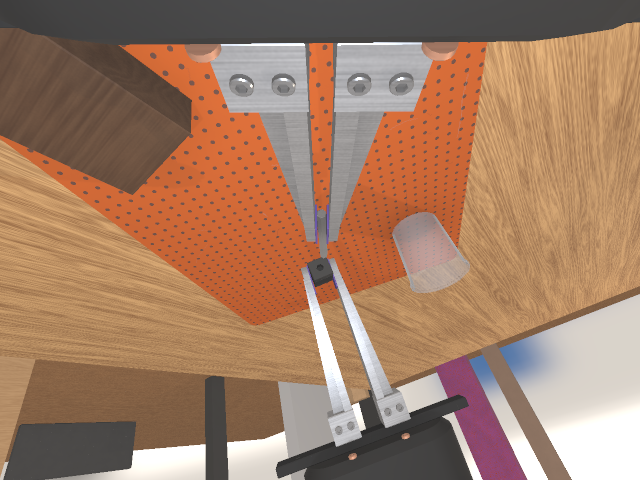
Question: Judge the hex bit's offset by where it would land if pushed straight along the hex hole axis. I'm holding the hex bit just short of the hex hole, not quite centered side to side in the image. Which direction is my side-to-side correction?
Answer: Leftward.
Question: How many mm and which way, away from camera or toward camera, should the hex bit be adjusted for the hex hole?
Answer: 1.4 mm toward the camera.
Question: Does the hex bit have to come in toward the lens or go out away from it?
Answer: in
